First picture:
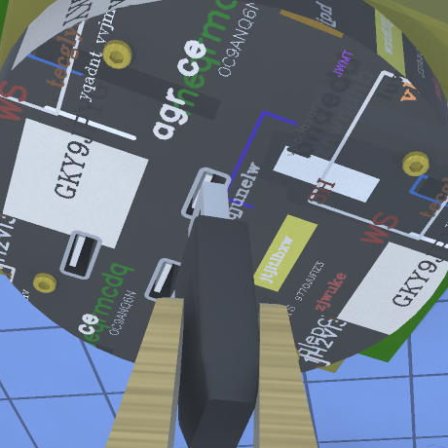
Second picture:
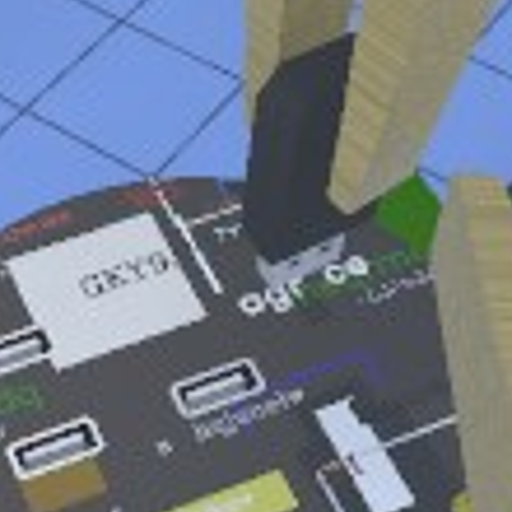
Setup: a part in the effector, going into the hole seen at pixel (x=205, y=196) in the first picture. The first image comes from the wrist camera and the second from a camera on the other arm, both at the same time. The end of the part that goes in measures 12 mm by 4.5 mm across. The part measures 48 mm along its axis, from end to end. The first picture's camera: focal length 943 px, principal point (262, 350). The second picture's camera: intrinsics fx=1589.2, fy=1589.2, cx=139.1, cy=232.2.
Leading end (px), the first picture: (207, 206)
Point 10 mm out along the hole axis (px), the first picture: (201, 228)
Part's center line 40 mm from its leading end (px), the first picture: (218, 385)
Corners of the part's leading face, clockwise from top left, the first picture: (202, 179), (227, 183), (211, 232), (187, 228)
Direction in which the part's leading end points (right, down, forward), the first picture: [-0.08, -0.78, 0.62]
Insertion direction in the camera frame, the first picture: [0.05, -0.76, 0.65]
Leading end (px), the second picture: (298, 264)
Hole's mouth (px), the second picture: (217, 387)
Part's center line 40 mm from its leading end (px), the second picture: (330, 102)
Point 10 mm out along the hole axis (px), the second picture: (217, 350)
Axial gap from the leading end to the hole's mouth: 20.4 mm
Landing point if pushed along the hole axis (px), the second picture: (293, 343)
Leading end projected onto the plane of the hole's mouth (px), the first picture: (216, 137)

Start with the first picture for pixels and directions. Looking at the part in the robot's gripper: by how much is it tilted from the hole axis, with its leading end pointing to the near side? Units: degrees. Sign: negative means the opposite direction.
+1

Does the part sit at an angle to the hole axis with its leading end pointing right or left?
Left

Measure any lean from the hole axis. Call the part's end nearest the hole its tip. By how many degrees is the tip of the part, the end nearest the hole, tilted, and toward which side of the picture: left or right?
8° to the left

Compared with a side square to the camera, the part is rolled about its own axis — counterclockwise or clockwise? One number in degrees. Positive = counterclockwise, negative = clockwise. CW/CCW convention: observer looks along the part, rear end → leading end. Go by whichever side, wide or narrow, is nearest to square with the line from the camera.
-16

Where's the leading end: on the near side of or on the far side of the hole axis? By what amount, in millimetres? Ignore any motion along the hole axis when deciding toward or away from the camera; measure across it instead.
Near side, 14.9 mm

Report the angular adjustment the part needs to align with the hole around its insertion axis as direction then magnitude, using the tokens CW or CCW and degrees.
CW 6

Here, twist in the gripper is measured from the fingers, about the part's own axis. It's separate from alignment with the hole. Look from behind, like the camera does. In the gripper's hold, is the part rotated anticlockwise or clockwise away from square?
It's rotated clockwise by 12 degrees.

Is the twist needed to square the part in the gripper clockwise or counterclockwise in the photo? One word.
counterclockwise

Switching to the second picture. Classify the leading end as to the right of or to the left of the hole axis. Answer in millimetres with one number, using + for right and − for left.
+11.8

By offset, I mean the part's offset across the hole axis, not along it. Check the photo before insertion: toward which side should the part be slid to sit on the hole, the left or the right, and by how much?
The left, 11.8 mm
